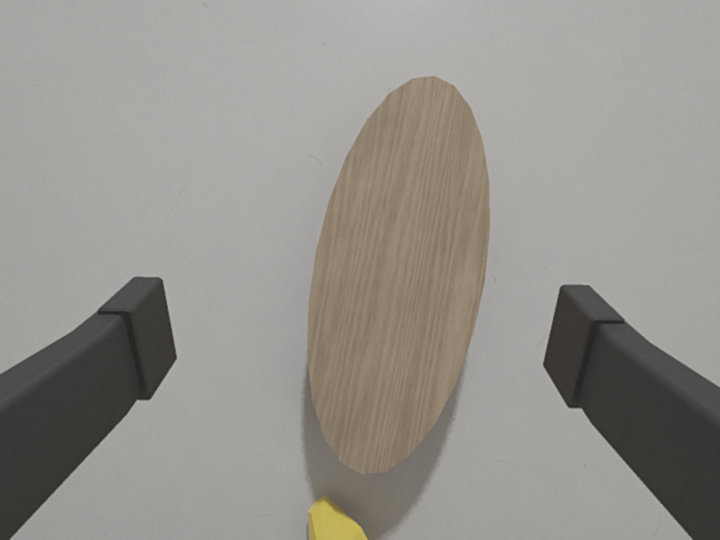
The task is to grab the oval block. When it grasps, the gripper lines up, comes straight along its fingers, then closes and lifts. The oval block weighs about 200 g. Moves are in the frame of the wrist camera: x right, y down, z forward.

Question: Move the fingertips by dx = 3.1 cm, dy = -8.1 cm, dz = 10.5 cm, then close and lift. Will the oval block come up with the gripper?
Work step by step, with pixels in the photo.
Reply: Open fingertips: (318, 140) and (524, 143)
Their height above the table: 1.2 cm
Way in: clear.
The fingers overlap it by 2.5 cm from their tips.
Width at the pads: 6.8 cm
Once gripped, the pads press on it about 15° from head-on.
Weight: about 200 g
Center of mass: (397, 269)
The pads can hold that.
Answer: Yes.

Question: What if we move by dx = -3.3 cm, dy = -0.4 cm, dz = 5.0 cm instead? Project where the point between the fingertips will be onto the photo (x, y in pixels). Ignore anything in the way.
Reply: (275, 299)

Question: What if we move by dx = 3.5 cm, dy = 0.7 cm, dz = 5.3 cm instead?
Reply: (448, 325)

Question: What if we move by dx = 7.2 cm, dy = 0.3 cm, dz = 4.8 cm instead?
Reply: (546, 316)

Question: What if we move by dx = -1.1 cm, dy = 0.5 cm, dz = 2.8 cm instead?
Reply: (329, 327)

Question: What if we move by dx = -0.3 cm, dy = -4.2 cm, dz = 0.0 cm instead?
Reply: (348, 174)

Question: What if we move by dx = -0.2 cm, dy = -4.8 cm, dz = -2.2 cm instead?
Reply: (353, 125)

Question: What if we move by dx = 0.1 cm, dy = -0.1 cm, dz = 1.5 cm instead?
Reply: (364, 314)

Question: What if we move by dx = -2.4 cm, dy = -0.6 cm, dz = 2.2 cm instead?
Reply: (287, 297)
